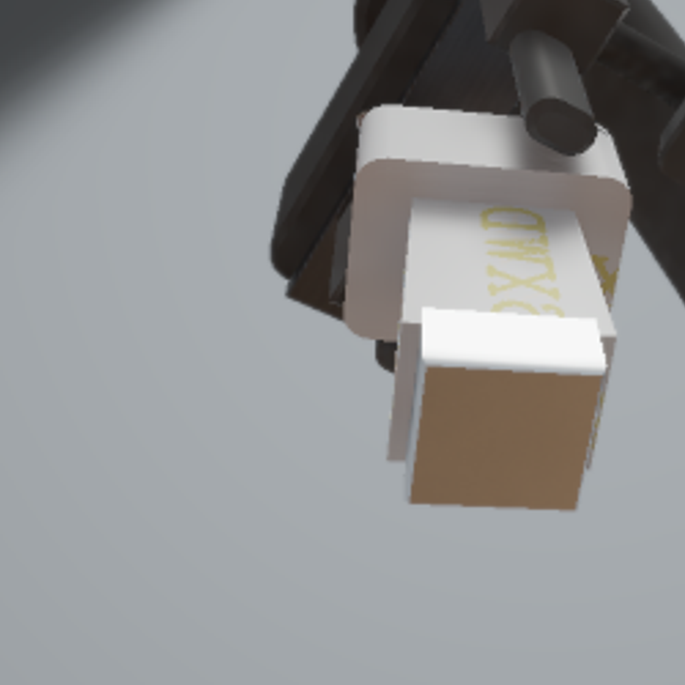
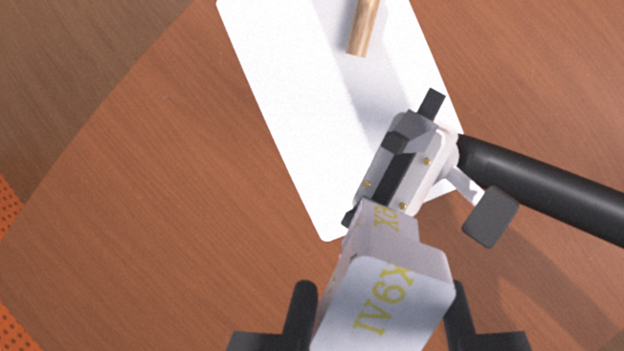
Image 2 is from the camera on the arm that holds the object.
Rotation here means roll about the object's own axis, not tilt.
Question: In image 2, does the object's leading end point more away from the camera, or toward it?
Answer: Away
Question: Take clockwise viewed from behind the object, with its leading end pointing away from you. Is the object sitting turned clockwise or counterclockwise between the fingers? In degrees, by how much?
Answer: Clockwise, 23 deg
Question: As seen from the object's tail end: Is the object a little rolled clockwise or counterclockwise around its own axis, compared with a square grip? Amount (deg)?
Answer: Clockwise, 23 deg
